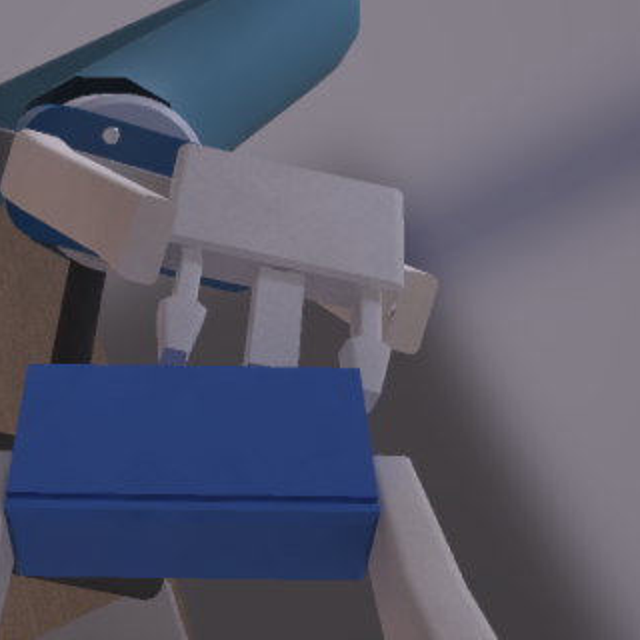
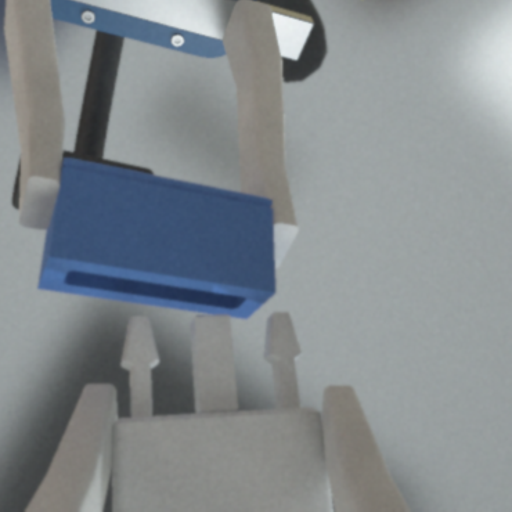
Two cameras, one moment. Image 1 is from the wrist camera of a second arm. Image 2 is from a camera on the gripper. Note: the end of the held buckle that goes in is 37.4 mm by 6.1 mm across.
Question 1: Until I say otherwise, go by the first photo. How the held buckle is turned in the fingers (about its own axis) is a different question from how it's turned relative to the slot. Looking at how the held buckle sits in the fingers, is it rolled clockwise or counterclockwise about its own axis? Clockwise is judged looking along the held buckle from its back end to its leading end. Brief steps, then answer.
Across its leading end, its midline runs from (160,357) to (375,403)
Square in the fingers, that would run from (165,346) to (367,413)
So it's rolled about 11° clockwise
Answer: Clockwise
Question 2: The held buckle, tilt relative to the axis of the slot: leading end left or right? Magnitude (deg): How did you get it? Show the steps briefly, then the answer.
Leading end at (268,380)
30 mm back along its center line: (283,233)
If it were straight, that would be at (260,242)
The difference has a component of 22.2 px right
At about 5.75 px/mm, that's 22.2 / 5.75 = 3.9 mm
Its back end leans asin(3.9 / 30) = 7° that way, so its leading end points left
Answer: 7 degrees left
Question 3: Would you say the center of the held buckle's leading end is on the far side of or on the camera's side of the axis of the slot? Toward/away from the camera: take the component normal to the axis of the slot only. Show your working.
Leading end at (268,380), slot at (193,400)
Gap along the axis ≈ 4.7 mm
Pushed straight in, it lands at (269,406)
Its miss has a component of 6.5 px away from the camera
Scale that way ≈ 4.1 px/mm
Offset = 6.5 / 4.1 = 1.6 mm
Answer: Far side
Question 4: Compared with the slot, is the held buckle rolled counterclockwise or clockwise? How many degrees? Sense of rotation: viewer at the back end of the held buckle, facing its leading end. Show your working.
Across its leading end, its midline runs from (160,357) to (375,403)
Matched to the slot, that would run from (159,367) to (379,393)
So it's rolled about 10° counterclockwise
Answer: 10 degrees counterclockwise
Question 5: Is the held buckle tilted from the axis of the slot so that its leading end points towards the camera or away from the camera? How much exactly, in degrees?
5 degrees away
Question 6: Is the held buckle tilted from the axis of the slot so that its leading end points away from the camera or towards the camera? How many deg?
5 degrees away
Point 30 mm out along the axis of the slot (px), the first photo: (195,256)
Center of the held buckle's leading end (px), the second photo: (209,317)
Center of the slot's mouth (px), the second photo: (157,290)
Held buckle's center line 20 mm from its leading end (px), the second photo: (216,416)
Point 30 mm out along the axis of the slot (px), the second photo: (148,438)
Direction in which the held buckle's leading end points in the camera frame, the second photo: [-0.08, -0.91, 0.41]
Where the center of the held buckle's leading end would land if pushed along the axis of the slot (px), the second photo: (210,296)
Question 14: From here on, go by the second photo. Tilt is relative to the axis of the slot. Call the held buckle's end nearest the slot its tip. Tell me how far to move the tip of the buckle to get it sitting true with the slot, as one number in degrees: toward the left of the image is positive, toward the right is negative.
-5°
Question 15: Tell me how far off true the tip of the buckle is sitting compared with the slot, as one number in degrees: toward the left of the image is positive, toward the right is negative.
5°
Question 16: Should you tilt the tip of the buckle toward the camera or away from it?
away
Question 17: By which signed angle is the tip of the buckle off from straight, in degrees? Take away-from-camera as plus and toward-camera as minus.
-7°
